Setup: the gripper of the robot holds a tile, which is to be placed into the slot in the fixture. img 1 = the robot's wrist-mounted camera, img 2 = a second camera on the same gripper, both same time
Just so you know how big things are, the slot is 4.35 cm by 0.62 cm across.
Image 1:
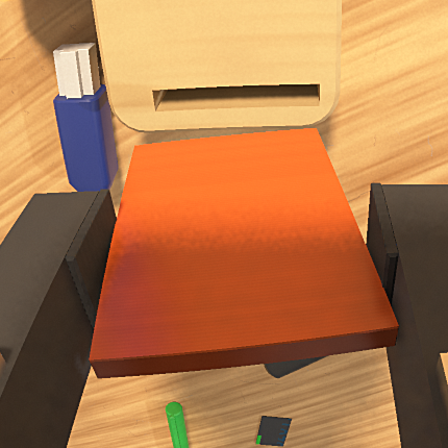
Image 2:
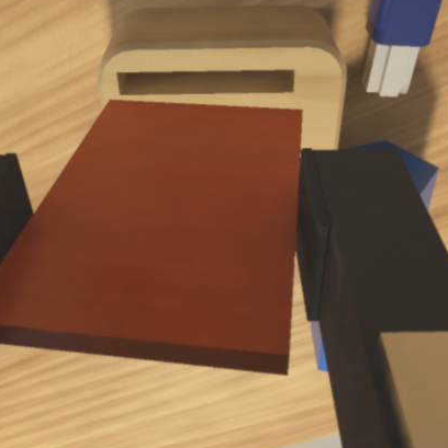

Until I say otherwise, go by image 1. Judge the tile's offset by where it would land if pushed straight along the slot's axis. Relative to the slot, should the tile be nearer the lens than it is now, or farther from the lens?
Nearer
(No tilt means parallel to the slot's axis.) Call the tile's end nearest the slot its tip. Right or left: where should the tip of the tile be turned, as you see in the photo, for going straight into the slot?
right
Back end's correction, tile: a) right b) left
b
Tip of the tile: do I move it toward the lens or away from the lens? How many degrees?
Toward the lens, 3°
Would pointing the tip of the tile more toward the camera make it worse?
No
